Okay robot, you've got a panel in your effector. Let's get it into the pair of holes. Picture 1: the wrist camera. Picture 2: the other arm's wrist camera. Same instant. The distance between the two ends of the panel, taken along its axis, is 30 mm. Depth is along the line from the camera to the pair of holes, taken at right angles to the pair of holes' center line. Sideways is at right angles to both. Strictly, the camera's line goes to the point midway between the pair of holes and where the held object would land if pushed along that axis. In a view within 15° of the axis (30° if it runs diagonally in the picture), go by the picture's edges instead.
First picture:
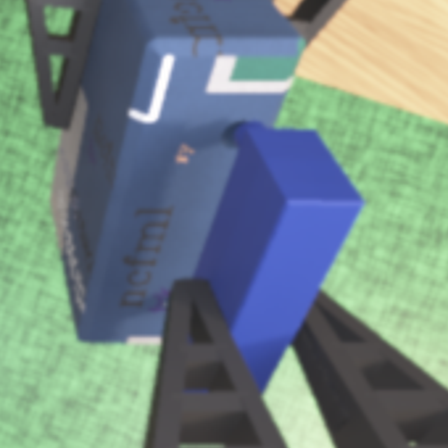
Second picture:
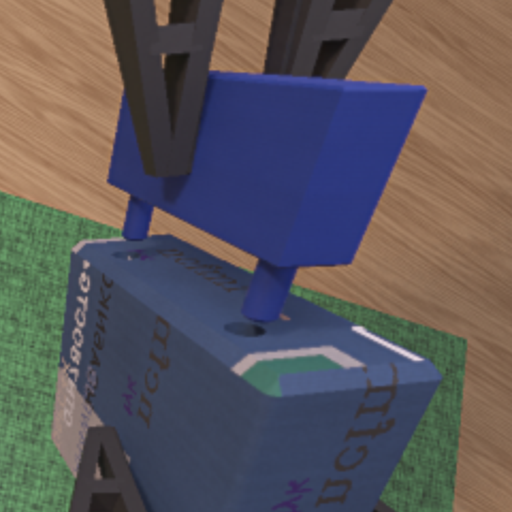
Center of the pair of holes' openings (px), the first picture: (204, 227)
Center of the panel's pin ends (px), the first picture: (213, 229)
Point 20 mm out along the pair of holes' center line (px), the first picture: (234, 296)
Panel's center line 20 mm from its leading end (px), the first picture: (241, 298)
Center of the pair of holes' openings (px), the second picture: (175, 286)
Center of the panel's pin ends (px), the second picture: (185, 271)
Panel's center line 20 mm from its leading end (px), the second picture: (218, 150)
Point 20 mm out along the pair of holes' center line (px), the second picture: (200, 171)
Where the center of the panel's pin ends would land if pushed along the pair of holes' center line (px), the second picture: (181, 290)
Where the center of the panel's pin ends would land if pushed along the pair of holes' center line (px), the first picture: (208, 218)

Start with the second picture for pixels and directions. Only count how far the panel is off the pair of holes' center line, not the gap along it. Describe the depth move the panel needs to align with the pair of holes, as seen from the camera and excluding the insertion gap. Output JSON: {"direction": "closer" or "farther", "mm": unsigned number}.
{"direction": "farther", "mm": 2.1}

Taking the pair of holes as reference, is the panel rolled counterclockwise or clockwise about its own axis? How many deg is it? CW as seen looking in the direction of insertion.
0°

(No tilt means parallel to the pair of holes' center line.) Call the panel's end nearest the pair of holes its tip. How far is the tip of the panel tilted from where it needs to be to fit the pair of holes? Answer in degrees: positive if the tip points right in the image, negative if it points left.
-3°

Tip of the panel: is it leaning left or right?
Left.

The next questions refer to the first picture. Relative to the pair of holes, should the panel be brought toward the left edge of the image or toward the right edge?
It should be brought toward the left edge.
